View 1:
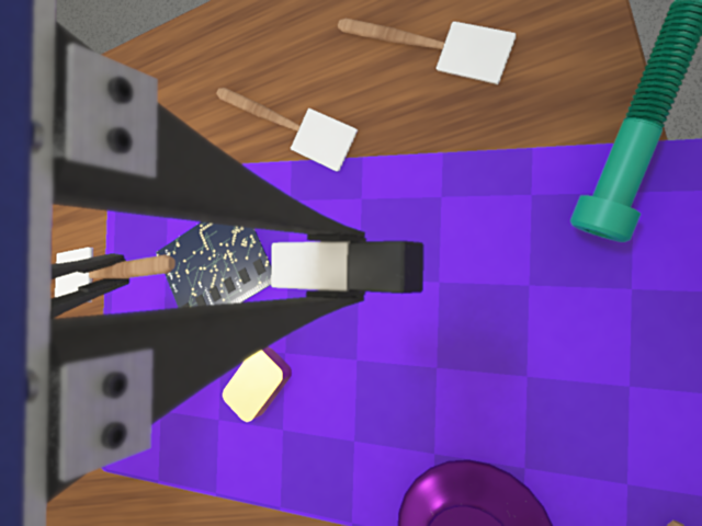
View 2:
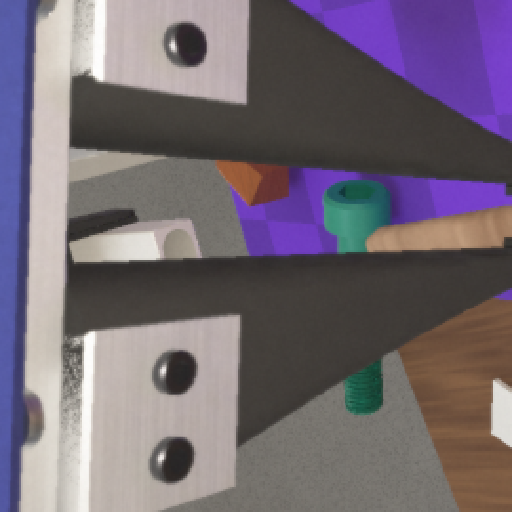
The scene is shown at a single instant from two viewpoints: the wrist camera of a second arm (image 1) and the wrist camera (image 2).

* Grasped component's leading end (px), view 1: [171, 263]
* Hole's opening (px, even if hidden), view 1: [283, 265]
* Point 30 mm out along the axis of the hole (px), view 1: [233, 264]
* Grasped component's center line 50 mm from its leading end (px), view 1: [115, 271]
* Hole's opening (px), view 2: [180, 253]
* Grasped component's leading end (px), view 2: [372, 248]
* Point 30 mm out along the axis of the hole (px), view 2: [259, 249]
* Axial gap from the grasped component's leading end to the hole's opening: 69.5 mm
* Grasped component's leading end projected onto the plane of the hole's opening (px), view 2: [170, 257]
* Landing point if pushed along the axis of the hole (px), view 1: [277, 265]

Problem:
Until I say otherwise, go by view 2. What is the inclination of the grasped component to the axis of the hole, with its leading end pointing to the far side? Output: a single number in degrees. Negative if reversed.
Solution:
2

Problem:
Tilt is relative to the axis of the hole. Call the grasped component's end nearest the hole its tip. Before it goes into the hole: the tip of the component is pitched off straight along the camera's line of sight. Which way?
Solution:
Away from the lens

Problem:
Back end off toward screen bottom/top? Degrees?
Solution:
Toward screen top, 5°

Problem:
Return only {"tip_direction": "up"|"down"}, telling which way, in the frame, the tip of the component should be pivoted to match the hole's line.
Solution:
{"tip_direction": "up"}

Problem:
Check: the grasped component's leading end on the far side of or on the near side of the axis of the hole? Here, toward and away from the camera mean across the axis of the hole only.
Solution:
Near side

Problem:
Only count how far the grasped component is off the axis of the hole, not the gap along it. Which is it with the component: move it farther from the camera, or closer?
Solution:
Move it farther from the camera, 3.1 mm.

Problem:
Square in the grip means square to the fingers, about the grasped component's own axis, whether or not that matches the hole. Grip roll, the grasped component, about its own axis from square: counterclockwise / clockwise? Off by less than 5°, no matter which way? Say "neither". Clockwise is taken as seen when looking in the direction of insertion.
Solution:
Counterclockwise
